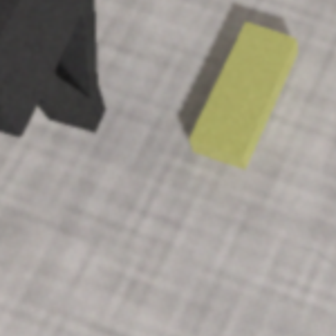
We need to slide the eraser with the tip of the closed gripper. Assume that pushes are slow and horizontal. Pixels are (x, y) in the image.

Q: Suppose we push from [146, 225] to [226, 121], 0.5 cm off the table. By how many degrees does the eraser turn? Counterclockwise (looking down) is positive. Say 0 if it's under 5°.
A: 0
